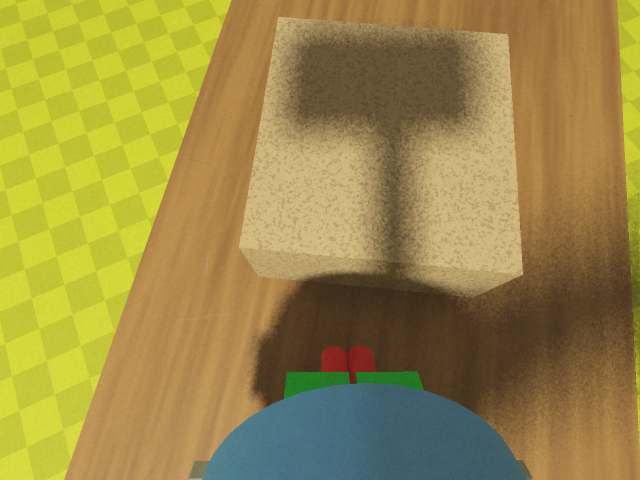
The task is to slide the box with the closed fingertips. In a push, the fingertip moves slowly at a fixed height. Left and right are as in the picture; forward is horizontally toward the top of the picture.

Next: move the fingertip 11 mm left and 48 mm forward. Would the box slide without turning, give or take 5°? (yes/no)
no

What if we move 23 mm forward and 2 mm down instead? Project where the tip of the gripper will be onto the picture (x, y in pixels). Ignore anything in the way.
(344, 309)

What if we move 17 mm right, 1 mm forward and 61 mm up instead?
(430, 364)
